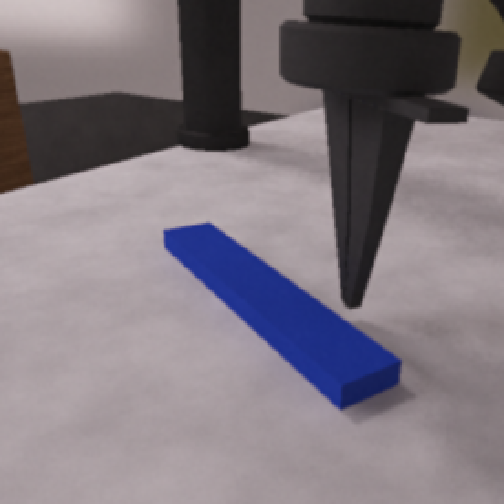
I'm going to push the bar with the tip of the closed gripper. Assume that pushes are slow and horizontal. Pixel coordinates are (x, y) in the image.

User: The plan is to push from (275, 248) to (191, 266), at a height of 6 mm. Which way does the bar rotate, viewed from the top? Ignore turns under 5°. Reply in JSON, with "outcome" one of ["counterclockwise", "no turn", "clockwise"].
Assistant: {"outcome": "counterclockwise"}
